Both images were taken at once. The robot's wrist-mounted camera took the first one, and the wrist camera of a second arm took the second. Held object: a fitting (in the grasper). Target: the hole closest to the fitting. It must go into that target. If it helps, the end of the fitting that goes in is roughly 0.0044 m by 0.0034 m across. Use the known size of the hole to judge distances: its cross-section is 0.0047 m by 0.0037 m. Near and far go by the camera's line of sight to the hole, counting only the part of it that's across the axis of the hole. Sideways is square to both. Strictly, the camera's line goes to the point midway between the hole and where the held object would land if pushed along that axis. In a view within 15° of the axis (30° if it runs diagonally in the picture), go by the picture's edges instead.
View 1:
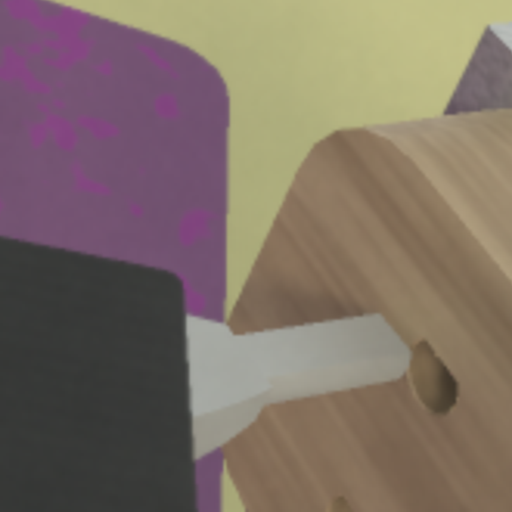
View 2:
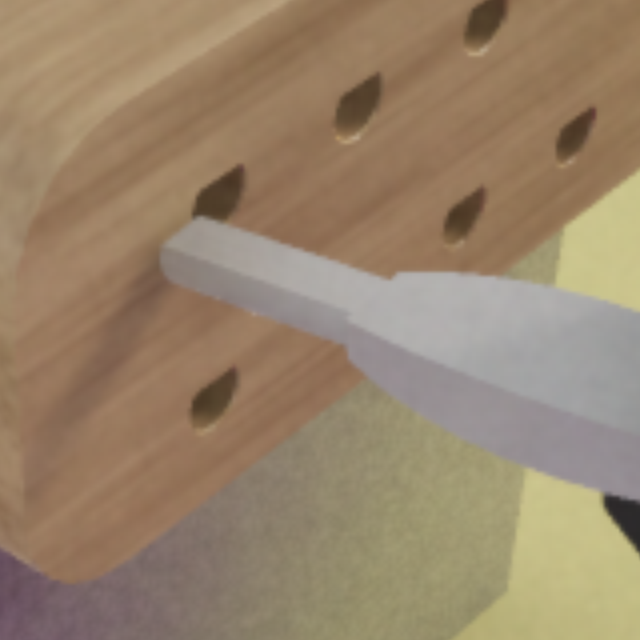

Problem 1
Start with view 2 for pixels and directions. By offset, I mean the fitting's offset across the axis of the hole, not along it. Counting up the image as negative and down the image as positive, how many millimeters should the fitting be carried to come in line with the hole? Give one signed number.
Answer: -3.5 mm

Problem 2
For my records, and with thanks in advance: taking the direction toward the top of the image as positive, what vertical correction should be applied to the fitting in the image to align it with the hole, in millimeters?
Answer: +3.5 mm

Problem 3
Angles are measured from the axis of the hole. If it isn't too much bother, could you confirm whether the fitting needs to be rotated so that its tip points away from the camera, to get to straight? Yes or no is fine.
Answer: No

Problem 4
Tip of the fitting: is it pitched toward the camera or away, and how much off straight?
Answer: Away, 3°

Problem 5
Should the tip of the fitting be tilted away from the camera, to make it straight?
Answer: No

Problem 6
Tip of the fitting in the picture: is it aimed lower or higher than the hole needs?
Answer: lower

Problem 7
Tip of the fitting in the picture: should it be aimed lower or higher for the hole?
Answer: higher

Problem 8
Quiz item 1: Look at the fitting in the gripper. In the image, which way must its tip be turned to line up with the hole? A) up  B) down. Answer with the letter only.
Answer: A

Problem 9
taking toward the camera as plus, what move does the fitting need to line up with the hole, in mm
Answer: -1.9 mm
